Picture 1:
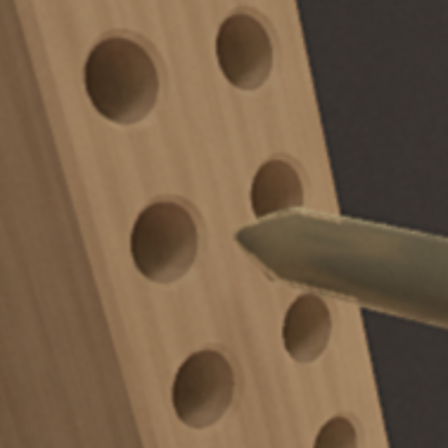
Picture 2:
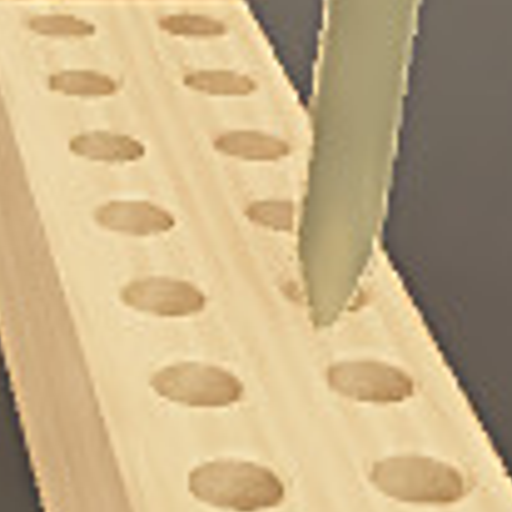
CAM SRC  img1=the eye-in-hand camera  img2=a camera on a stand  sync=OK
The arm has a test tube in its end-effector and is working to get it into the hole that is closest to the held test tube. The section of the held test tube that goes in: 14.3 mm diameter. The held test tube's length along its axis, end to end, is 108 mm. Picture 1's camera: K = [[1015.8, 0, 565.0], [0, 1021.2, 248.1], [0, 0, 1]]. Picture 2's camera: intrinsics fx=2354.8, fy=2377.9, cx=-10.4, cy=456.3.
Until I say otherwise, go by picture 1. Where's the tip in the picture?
(239, 234)
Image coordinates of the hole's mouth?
(170, 242)
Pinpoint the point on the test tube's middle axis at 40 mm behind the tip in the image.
(408, 273)
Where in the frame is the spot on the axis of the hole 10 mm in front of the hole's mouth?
(208, 244)
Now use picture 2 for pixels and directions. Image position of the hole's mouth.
(369, 374)
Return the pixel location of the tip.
(321, 330)
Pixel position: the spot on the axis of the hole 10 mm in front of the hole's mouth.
(378, 323)
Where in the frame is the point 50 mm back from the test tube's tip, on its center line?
(367, 34)
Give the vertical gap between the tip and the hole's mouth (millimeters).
7.9 mm
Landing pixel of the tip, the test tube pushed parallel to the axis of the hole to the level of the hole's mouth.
(315, 371)
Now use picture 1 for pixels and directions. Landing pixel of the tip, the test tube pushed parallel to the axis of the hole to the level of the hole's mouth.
(209, 233)
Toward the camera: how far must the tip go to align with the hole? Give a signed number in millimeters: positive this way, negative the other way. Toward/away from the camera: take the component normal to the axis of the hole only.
9.0
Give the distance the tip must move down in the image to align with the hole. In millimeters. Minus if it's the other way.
1.9
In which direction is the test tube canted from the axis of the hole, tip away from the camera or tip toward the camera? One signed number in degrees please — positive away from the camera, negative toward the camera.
0
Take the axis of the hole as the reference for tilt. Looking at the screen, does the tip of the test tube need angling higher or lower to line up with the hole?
Lower
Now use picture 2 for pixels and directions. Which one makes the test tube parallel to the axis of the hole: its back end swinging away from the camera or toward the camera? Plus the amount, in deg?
toward, 8 deg
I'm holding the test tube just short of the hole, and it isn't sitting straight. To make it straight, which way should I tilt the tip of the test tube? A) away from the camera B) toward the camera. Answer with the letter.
A
